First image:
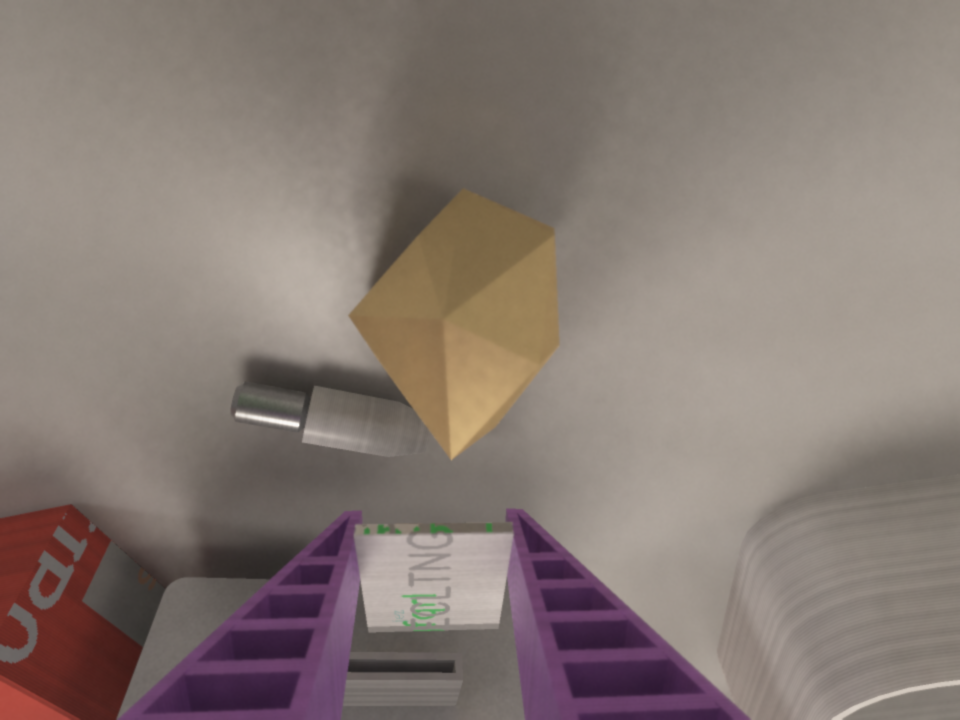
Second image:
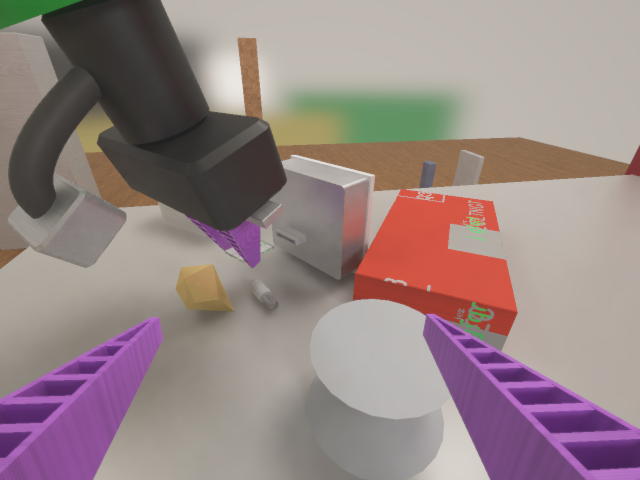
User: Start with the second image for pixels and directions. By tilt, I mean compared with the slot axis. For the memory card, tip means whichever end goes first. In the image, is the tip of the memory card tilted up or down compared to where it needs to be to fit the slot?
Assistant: up
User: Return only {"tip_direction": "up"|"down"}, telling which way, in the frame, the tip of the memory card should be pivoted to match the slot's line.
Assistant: {"tip_direction": "down"}
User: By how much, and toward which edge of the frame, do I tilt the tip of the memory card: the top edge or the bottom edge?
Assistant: 2° toward the bottom edge
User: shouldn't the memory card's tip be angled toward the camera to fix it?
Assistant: yes
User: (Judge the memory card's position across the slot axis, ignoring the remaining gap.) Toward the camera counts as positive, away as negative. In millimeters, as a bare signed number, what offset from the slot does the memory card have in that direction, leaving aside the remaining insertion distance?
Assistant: -4.9
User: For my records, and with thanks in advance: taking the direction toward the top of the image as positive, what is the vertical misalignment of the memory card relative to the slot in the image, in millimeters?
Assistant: +3.6 mm
